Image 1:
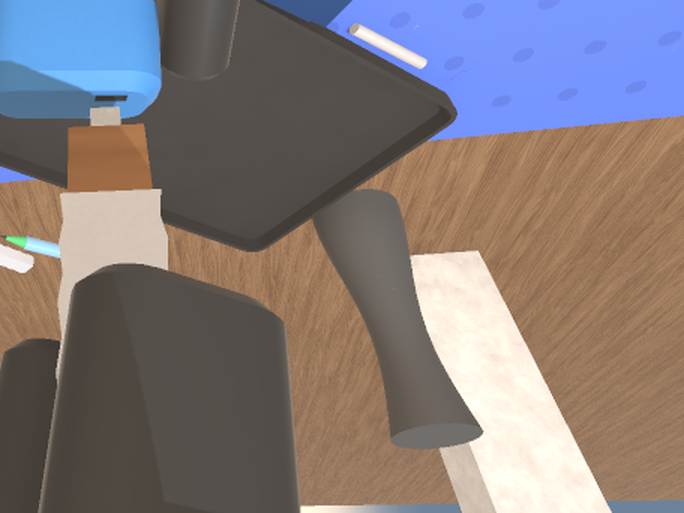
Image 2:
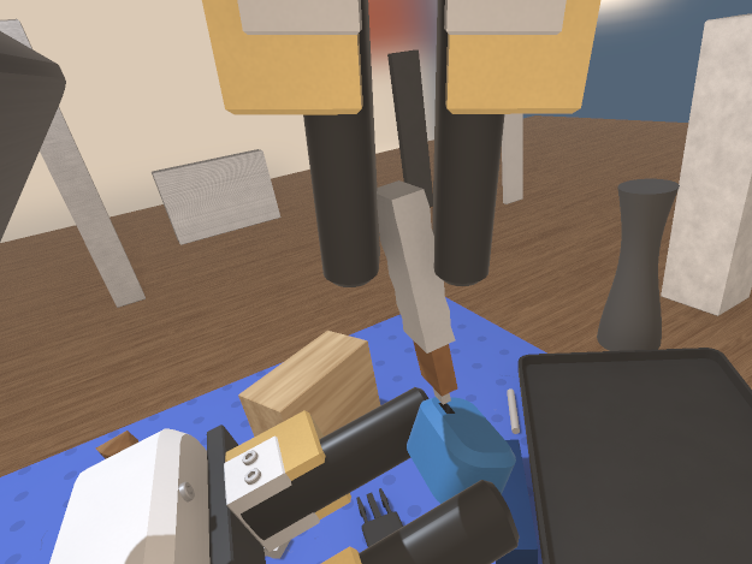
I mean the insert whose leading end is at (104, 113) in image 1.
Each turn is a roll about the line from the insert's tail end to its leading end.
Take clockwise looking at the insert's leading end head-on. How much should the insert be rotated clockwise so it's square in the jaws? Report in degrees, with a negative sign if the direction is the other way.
-25
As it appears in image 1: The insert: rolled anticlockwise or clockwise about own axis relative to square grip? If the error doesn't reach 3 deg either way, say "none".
anticlockwise
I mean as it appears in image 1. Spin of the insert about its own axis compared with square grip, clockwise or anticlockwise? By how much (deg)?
anticlockwise, 25 deg
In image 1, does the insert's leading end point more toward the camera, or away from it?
away
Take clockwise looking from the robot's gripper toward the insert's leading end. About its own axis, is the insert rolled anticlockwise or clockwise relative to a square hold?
anticlockwise
